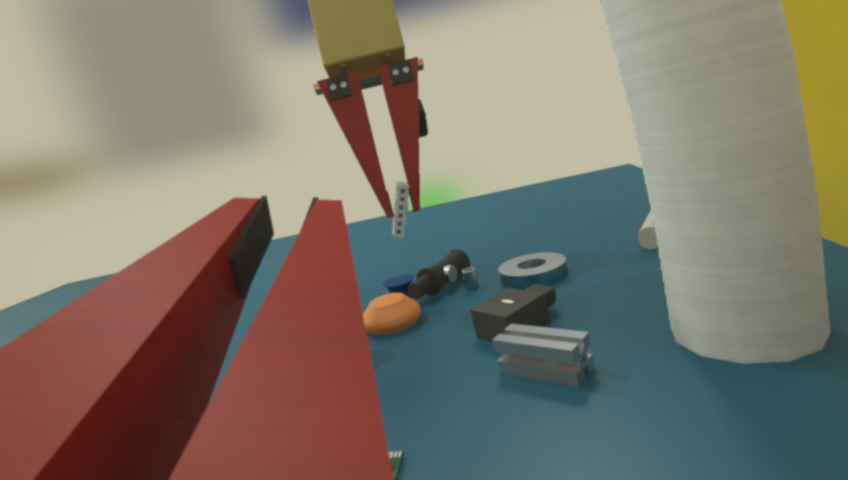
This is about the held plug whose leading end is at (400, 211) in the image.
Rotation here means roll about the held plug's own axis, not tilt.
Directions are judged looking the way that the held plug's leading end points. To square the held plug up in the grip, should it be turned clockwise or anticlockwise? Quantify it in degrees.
Clockwise, 20 deg
